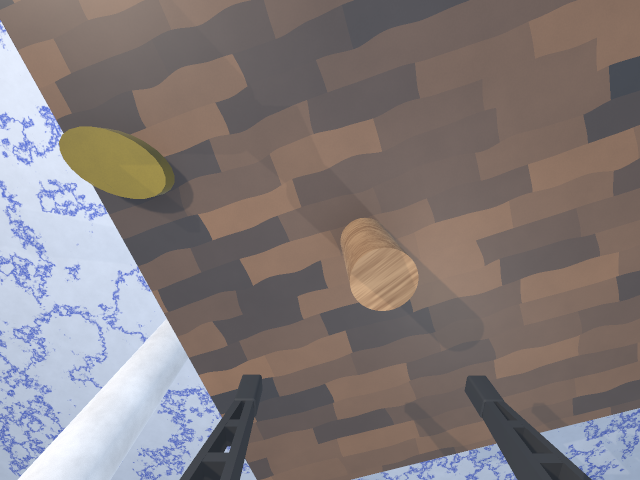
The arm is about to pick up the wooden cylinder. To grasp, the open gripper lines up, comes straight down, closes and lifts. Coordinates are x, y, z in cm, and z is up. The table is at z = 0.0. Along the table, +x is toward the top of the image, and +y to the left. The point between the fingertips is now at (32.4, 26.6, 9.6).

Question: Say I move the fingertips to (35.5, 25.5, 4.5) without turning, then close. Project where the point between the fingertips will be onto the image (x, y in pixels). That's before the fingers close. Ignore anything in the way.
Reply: (371, 273)

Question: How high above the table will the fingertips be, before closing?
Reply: 4.5 cm

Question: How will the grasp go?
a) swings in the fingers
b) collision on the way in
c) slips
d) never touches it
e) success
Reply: e

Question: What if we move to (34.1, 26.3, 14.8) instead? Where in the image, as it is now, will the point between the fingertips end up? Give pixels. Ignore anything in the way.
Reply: (405, 476)

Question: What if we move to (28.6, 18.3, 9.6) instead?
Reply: (531, 447)

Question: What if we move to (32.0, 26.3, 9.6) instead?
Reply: (370, 389)

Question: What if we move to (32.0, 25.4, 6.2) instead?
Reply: (376, 343)

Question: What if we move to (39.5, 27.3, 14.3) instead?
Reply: (376, 280)

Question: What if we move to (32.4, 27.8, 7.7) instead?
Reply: (334, 355)

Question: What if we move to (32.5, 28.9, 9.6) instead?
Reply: (313, 380)

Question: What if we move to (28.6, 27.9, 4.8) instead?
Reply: (330, 374)
